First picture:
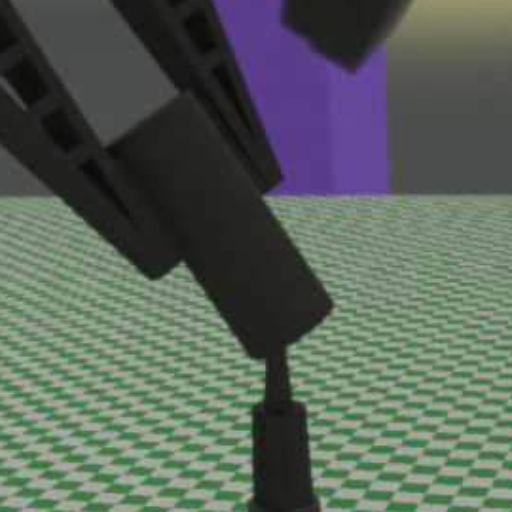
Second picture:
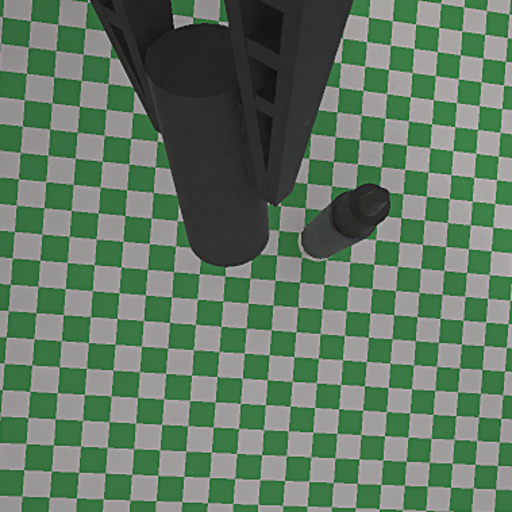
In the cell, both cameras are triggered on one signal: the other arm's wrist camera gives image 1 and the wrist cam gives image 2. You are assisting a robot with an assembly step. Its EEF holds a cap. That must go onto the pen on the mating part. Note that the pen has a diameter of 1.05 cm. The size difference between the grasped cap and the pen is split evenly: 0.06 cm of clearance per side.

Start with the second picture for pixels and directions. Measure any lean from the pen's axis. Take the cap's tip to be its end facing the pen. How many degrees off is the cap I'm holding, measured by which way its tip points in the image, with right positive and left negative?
7°

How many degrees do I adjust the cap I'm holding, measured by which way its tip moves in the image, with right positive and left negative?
-7°

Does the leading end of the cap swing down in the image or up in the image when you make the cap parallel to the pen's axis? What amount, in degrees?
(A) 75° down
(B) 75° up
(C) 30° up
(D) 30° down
C

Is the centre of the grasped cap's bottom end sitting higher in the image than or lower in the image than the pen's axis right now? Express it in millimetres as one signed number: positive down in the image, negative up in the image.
9.9

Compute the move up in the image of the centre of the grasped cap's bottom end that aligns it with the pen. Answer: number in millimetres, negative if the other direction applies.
9.9

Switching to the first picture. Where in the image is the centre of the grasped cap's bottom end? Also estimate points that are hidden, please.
(293, 331)

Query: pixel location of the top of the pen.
(275, 344)

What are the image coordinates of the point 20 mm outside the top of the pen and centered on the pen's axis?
(270, 227)

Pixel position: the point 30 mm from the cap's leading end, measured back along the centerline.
(178, 165)

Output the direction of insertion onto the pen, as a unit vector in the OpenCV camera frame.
[0.06, 0.99, 0.13]

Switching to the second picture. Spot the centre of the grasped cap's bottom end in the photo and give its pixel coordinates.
(228, 234)

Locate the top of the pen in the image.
(382, 195)

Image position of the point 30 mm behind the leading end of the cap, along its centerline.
(208, 106)

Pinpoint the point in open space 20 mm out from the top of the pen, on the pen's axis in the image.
(412, 174)

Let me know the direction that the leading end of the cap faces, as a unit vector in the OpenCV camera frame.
[0.00, 0.50, 0.87]

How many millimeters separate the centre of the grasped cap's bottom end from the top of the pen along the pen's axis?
9.8 mm

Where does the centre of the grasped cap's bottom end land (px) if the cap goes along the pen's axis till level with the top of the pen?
(227, 240)

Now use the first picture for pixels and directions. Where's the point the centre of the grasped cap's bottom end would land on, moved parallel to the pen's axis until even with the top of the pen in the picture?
(296, 396)
